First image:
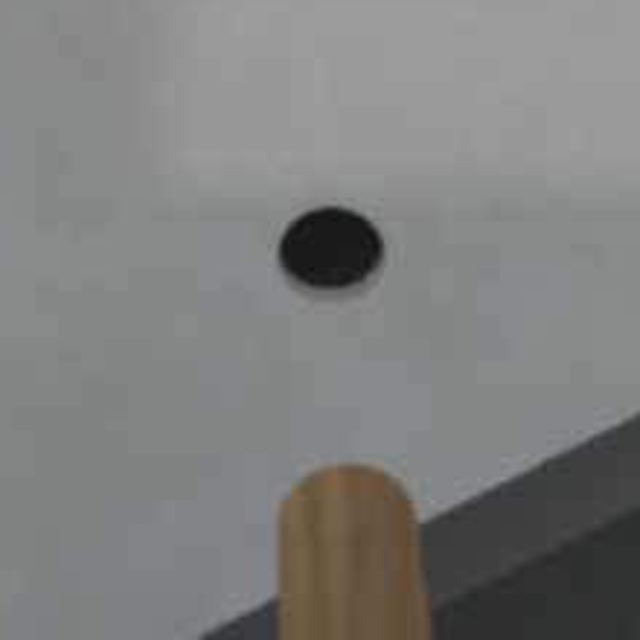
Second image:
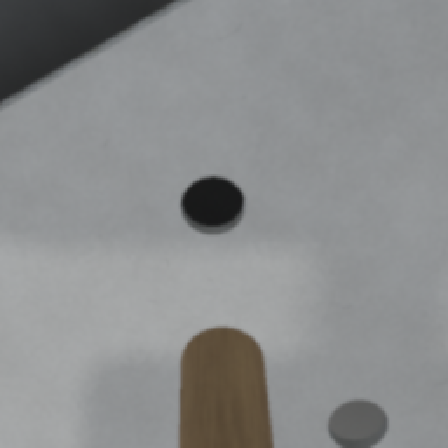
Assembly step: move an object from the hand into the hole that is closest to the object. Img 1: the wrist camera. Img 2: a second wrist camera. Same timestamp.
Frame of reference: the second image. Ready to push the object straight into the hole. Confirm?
Yes. It's lined up and straight, so push it straight in.

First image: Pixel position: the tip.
(346, 523)

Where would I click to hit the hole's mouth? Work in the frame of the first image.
(331, 255)

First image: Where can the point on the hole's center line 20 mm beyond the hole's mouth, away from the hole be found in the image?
(341, 421)

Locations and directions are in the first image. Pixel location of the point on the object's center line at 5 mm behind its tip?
(351, 587)

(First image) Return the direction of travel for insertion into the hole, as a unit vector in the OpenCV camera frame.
[-0.01, -0.31, 0.95]

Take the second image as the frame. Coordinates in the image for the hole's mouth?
(213, 205)

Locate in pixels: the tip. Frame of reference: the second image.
(222, 363)

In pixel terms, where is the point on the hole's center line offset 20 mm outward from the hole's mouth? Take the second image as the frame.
(218, 302)

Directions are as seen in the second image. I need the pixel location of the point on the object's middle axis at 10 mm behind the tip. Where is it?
(225, 442)

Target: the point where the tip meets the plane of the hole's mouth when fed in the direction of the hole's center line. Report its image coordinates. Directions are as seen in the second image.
(213, 206)

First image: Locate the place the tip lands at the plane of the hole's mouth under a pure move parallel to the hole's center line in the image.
(330, 254)
